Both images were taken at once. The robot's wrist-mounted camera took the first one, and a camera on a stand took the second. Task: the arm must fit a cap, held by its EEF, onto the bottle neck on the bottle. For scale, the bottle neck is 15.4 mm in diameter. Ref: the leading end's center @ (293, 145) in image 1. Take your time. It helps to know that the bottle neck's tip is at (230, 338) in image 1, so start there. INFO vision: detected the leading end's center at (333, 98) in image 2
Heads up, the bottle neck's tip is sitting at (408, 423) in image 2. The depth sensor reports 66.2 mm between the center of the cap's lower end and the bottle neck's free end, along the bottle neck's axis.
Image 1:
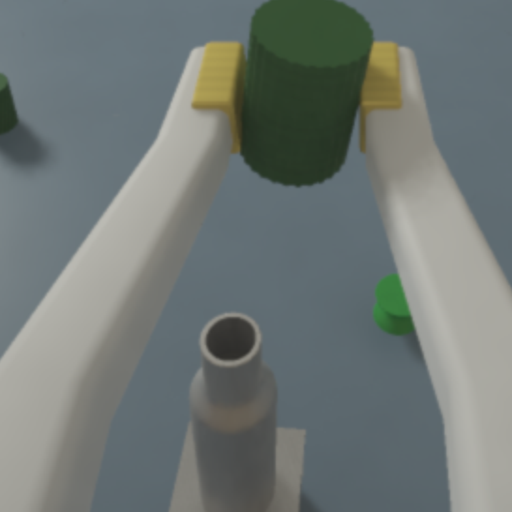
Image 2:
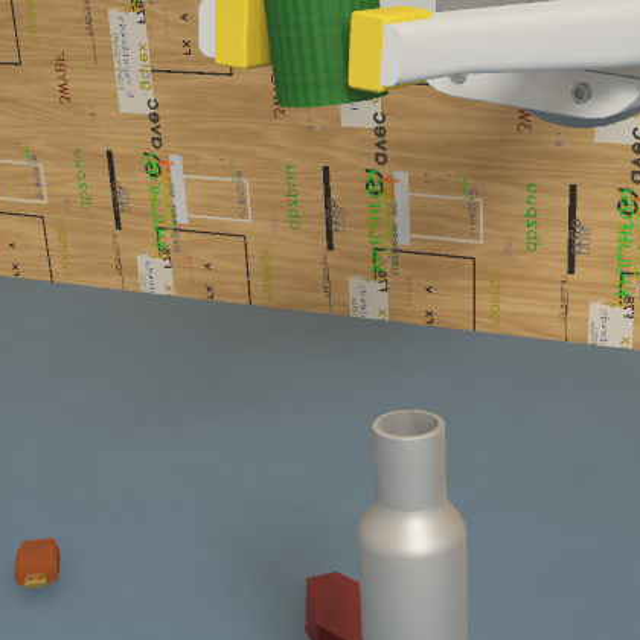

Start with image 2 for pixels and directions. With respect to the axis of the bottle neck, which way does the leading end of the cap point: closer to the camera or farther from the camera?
closer

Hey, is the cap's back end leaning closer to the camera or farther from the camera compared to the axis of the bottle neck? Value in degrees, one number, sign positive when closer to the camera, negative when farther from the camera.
-4

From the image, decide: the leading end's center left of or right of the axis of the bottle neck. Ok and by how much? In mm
12.5 mm left

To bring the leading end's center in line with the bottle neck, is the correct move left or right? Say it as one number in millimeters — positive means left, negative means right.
-12.5

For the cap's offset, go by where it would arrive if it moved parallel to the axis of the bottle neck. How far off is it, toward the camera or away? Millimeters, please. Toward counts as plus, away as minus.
-6.3 mm

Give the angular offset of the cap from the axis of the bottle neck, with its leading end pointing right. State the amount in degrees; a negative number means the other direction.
4

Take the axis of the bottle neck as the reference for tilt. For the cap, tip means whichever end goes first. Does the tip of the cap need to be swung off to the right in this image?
No.
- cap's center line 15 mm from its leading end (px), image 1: (302, 89)
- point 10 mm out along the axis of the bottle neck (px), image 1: (229, 314)
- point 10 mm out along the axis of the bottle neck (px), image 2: (407, 379)
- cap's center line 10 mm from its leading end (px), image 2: (326, 44)
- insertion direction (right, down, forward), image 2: [0.02, 0.90, 0.43]
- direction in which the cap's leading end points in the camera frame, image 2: [0.09, 0.93, 0.36]
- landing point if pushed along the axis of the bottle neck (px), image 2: (349, 414)
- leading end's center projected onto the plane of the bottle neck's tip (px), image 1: (286, 336)
